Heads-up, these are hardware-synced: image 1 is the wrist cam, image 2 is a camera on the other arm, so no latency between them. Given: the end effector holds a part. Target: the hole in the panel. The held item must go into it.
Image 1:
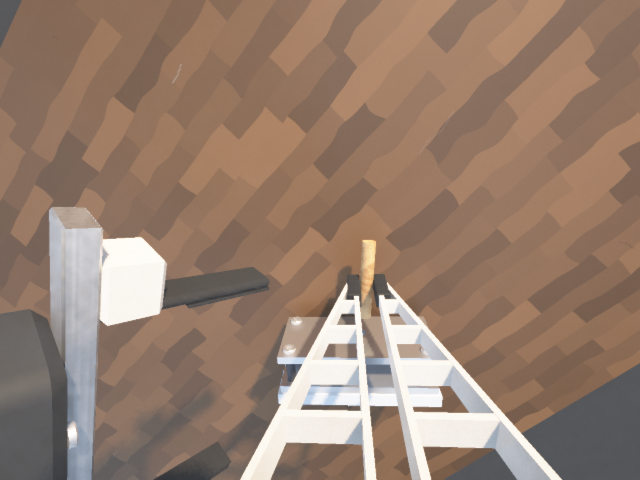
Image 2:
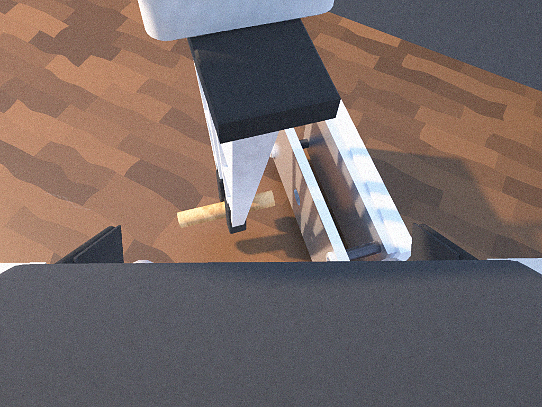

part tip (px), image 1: (364, 316)
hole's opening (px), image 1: (358, 332)
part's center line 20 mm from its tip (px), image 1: (366, 282)
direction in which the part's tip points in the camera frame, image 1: [-0.03, 0.97, 0.24]
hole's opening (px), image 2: (297, 197)
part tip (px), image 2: (273, 198)
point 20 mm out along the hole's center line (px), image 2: (254, 208)
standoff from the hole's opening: 10.3 mm
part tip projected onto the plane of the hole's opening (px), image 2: (294, 192)
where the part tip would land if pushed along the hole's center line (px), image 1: (364, 331)

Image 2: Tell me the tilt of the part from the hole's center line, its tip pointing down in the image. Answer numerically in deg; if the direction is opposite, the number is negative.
1.2

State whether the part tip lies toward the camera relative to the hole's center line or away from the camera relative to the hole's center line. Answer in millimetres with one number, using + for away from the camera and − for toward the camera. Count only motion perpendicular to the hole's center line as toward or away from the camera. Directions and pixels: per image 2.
2.2

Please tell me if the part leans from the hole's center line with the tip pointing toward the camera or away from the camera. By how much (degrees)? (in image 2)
6.6° toward

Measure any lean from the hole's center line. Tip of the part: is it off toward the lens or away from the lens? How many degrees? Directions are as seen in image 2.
Toward the lens, 6.6°

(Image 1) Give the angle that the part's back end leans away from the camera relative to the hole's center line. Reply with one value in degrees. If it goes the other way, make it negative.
5.5

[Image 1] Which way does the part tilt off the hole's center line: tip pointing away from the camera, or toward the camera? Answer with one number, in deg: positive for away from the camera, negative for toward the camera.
-5.5
